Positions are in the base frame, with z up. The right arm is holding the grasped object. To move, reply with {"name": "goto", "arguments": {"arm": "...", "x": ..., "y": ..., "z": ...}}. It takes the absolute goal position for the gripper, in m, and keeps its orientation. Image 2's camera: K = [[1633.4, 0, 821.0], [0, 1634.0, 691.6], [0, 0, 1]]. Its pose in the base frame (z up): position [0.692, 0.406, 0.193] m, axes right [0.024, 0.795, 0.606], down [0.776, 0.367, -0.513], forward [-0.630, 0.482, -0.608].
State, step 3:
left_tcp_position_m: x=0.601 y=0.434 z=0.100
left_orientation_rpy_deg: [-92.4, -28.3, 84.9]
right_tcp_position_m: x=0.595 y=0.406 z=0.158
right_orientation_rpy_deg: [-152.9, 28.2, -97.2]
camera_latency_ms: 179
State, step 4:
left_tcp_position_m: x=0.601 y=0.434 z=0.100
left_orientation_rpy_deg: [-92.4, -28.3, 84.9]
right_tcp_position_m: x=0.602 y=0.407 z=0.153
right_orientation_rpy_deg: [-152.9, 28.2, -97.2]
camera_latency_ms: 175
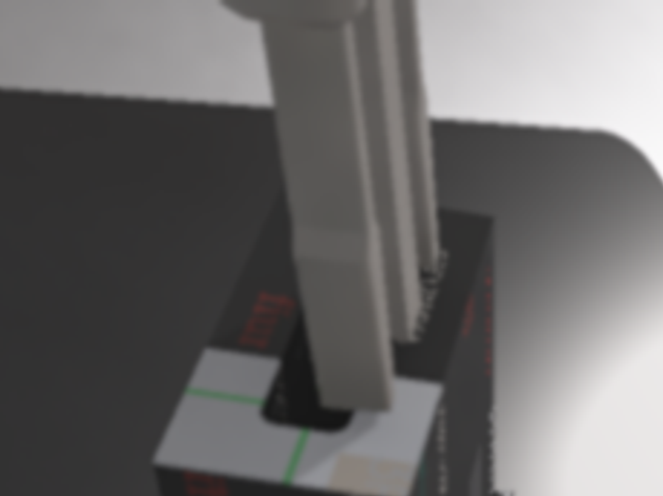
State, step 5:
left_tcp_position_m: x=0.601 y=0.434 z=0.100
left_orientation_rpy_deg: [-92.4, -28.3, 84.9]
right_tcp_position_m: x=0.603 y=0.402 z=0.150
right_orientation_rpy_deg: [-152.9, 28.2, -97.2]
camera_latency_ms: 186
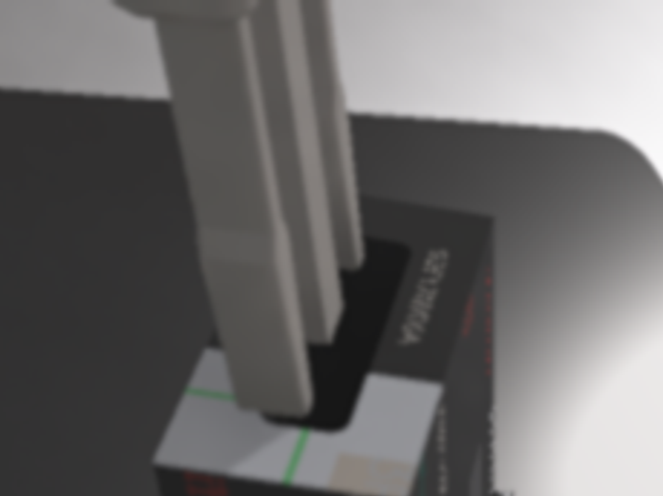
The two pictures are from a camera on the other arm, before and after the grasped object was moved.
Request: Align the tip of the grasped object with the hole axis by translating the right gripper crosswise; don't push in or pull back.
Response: {"name": "goto", "arguments": {"arm": "right", "x": 0.602, "y": 0.404, "z": 0.151}}
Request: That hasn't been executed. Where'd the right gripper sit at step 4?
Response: x=0.602 y=0.407 z=0.153
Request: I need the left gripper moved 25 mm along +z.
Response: {"name": "goto", "arguments": {"arm": "left", "x": 0.601, "y": 0.434, "z": 0.125}}
